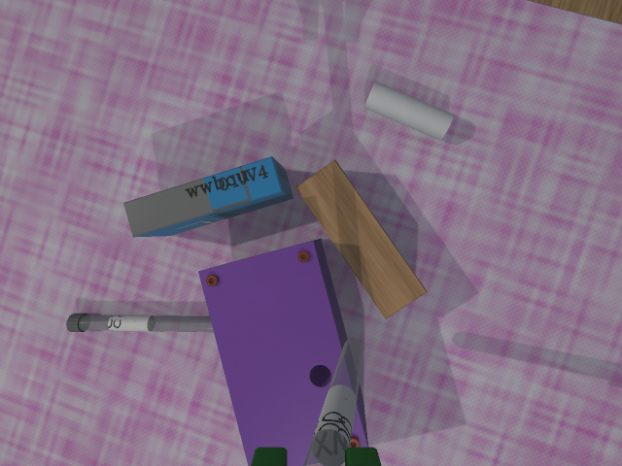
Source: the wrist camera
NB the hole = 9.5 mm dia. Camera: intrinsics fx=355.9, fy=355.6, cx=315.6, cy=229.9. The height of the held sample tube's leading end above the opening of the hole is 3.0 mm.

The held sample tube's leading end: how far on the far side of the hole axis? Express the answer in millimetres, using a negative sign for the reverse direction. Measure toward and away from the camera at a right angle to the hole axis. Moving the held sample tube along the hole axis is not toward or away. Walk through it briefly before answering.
Tip at (353, 347), hole at (320, 376)
Gap along the axis ≈ 3.0 mm
Pushed straight in, it lands at (353, 345)
Its miss has a component of 33.6 px closer to the camera
Scale that way ≈ 2.35 px/mm
Offset = 33.6 / 2.35 = 14.3 mm
Final answer: -14.3
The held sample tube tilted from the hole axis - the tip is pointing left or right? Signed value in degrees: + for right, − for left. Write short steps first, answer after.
Tip at (353, 347)
50 mm back along its center line: (339, 406)
If it were straight, that would be at (358, 407)
The difference has a component of 18.3 px left
At about 3.66 px/mm, that's 18.3 / 3.66 = 5.0 mm
Its back end leans asin(5.0 / 50) = 6° that way, so its tip points right
Final answer: +6
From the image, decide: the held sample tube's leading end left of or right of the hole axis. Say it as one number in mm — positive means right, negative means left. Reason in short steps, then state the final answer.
Tip at (353, 347), hole at (320, 376)
Gap along the axis ≈ 3.0 mm
Pushed straight in, it lands at (353, 345)
Its miss has a component of 31.3 px right
Scale that way ≈ 2.37 px/mm
Offset = 31.3 / 2.37 = 13.2 mm
Final answer: +13.2
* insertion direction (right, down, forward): [0.08, 0.00, 1.00]
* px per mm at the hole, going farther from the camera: 2.3
